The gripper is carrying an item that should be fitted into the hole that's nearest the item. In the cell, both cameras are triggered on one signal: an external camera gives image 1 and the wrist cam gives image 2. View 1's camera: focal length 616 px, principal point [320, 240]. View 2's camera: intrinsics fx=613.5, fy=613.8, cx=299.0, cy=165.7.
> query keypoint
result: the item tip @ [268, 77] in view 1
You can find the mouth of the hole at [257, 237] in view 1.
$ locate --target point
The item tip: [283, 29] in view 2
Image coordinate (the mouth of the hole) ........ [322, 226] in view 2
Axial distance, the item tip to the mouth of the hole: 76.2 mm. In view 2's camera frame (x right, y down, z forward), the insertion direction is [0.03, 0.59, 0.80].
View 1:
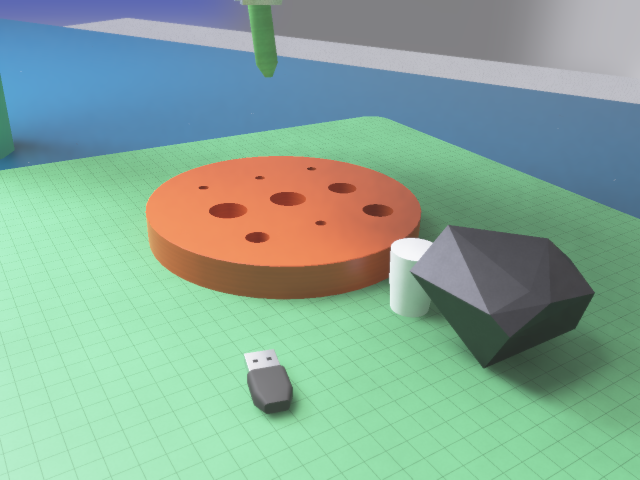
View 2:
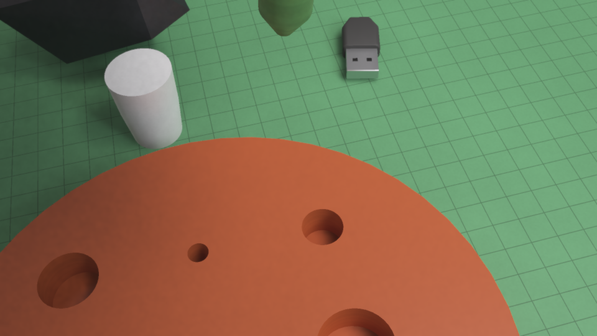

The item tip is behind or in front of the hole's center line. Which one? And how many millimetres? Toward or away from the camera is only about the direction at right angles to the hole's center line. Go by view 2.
in front, 3.1 mm
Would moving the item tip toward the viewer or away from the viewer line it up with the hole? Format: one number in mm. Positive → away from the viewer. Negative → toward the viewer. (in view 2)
3.1
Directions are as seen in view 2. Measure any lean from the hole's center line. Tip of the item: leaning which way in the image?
Left
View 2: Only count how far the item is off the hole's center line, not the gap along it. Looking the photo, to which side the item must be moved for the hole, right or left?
Right
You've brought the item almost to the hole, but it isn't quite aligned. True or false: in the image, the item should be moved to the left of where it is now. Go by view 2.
False
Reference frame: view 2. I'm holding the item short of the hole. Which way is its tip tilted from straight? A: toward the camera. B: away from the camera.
B
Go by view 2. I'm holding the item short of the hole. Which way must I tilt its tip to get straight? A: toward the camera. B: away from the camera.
A
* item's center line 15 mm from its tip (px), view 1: [264, 41]
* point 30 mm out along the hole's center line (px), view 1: [256, 179]
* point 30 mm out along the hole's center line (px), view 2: [322, 164]
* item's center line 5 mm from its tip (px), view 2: [285, 10]
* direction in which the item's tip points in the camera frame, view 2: [-0.07, 0.49, 0.87]
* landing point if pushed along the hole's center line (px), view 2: [298, 236]
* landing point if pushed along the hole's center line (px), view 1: [269, 232]
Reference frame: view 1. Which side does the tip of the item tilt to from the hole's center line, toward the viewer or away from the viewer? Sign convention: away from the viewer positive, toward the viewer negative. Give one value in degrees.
-5
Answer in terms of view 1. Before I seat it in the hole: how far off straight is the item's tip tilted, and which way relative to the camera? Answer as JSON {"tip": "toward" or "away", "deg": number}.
{"tip": "toward", "deg": 5}
